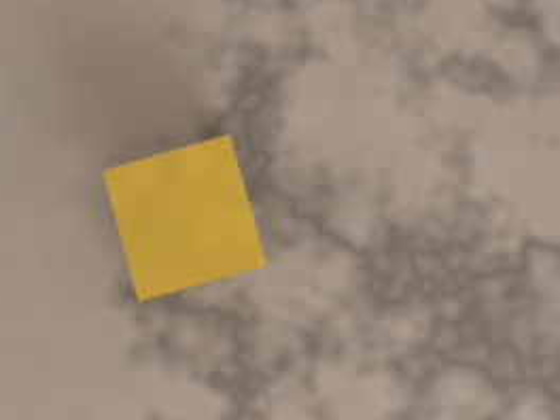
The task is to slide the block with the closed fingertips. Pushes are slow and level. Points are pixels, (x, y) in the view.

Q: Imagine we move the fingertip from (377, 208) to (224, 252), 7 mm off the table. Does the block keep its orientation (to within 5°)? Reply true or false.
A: false
